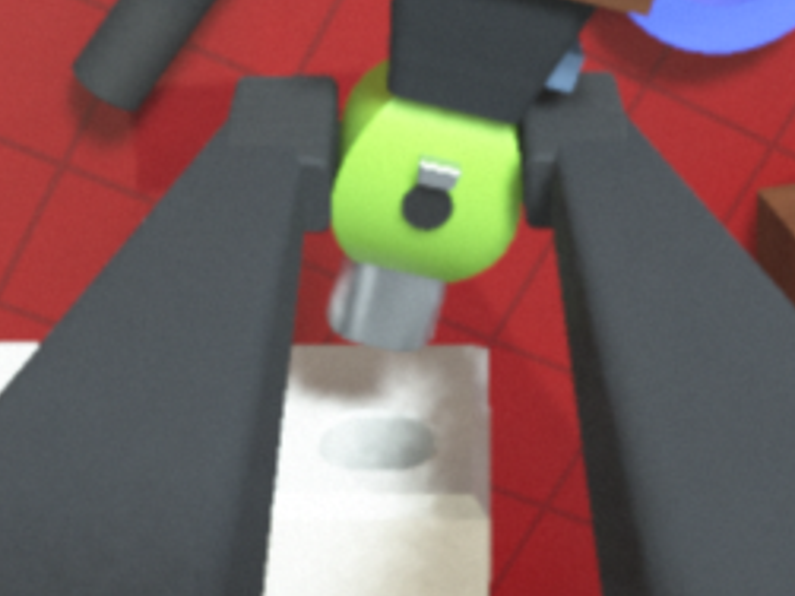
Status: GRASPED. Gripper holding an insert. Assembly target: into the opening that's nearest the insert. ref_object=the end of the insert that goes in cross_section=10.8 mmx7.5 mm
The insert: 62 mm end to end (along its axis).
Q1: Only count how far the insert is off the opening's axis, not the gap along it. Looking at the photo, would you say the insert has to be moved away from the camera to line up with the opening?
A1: Yes
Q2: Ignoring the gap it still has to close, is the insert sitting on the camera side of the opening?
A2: Yes
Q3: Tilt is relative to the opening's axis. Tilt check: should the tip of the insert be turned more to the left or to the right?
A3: right
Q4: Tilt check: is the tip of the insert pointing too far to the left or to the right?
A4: left
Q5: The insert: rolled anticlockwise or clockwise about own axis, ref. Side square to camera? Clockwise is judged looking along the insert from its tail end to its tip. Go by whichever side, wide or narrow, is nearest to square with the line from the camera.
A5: anticlockwise
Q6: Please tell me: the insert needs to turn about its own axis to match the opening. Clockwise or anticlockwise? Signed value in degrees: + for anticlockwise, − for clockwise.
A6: -2.3
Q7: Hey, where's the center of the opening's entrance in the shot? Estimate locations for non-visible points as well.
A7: (376, 440)
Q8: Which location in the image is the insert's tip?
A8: (378, 326)
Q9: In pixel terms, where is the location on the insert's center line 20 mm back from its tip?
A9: (431, 152)
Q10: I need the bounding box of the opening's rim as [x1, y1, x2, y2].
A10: [318, 413, 434, 468]
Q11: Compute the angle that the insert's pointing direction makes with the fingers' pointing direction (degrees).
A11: 90.1
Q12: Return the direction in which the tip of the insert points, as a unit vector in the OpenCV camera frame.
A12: [-0.27, 0.88, 0.39]
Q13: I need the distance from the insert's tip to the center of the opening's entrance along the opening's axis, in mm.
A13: 16.1
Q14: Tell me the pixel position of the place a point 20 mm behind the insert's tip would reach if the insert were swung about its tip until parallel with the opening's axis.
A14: (373, 145)
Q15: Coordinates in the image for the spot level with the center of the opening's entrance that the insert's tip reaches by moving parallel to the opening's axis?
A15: (382, 457)
